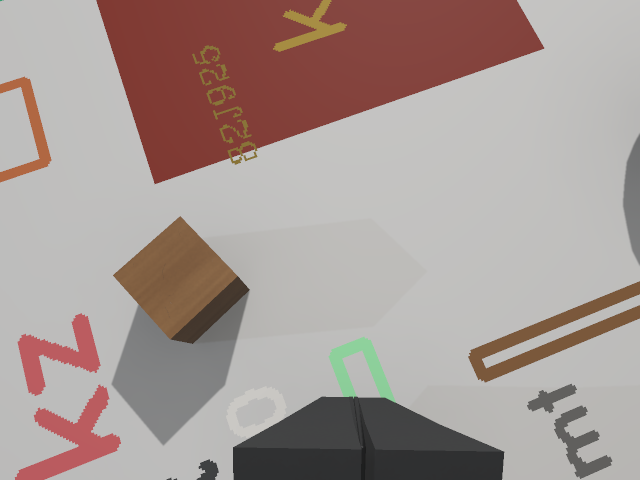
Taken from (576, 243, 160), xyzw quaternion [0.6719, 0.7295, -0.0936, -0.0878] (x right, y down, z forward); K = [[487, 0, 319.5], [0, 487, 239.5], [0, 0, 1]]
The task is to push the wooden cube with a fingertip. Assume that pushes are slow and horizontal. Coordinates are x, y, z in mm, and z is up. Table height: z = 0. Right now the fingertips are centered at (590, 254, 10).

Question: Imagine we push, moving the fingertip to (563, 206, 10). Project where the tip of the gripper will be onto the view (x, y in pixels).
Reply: (200, 314)

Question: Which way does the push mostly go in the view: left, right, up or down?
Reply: left

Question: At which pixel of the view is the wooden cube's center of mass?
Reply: (186, 283)

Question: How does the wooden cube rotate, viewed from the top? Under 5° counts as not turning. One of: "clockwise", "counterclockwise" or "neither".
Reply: clockwise

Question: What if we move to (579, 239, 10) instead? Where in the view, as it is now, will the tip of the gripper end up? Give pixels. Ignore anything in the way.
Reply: (305, 376)
